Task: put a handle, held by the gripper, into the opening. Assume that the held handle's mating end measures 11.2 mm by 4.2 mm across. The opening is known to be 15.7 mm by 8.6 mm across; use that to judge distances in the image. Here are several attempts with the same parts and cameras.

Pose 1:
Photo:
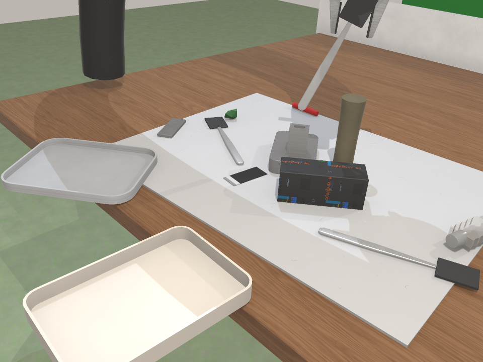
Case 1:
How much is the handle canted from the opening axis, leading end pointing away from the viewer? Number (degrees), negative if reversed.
5
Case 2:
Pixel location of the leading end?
[300, 109]
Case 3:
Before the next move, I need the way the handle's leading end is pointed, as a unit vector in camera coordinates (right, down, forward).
[-0.39, 0.72, 0.58]

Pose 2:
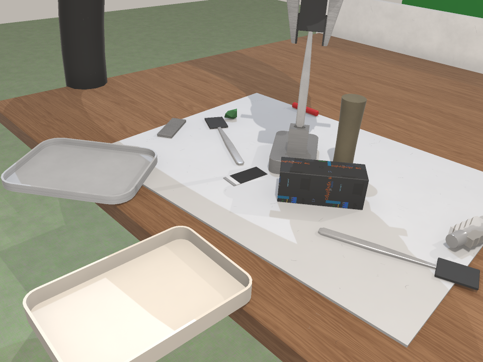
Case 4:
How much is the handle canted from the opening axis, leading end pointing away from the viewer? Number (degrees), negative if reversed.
0
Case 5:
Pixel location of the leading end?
[299, 126]
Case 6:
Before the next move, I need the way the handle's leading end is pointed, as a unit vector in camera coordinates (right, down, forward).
[-0.04, 0.86, 0.51]

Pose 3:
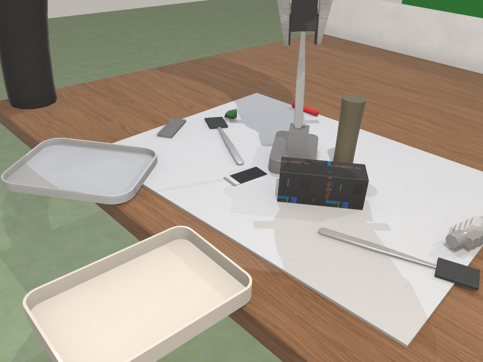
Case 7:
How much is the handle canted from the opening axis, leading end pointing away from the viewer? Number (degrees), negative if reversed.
0
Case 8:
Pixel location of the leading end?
[298, 127]
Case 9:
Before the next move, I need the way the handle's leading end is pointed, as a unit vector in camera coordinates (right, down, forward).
[0.01, 0.86, 0.50]

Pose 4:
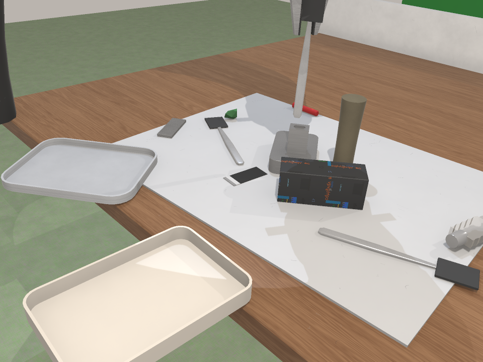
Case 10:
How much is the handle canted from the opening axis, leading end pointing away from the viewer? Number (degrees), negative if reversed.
1
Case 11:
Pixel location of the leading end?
[296, 117]
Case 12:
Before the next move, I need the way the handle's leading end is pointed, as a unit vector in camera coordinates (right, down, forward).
[-0.06, 0.85, 0.52]

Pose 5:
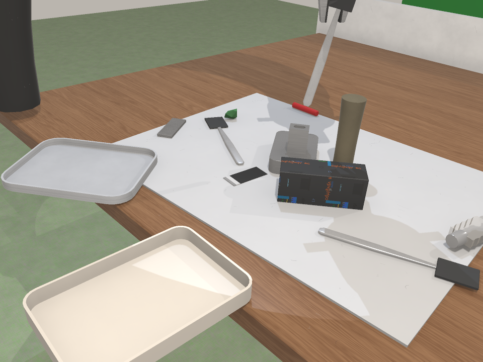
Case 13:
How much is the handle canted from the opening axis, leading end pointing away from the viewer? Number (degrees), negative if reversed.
2
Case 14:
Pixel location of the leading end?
[306, 105]
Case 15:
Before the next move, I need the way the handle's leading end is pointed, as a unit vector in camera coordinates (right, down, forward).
[-0.23, 0.81, 0.55]

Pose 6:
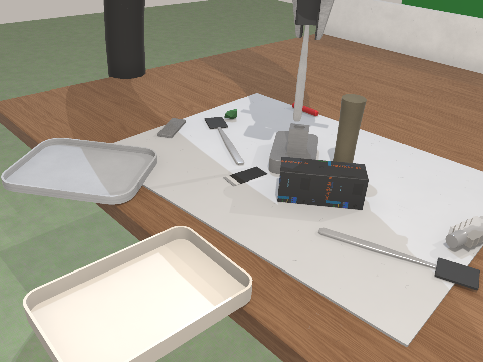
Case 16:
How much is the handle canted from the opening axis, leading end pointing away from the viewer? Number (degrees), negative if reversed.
0
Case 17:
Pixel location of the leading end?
[296, 121]
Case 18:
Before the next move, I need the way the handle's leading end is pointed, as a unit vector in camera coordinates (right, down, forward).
[-0.04, 0.86, 0.51]

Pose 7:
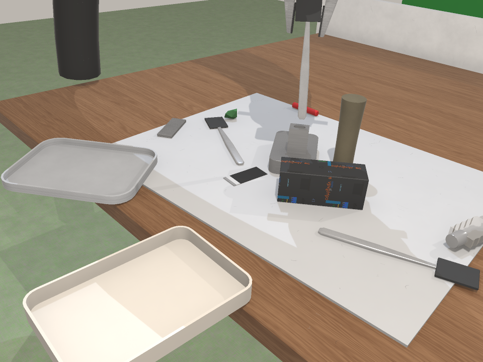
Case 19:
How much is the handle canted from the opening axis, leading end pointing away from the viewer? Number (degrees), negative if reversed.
0
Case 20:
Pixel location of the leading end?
[301, 119]
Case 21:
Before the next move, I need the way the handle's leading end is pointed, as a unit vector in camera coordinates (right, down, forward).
[0.01, 0.86, 0.50]

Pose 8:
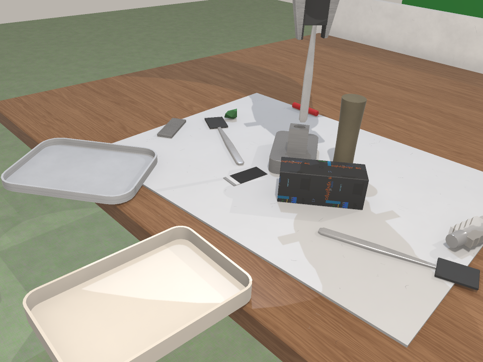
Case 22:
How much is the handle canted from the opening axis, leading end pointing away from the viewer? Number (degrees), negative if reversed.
0
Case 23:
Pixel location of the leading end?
[302, 122]
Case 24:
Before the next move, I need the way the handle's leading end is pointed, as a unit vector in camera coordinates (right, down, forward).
[-0.04, 0.86, 0.51]
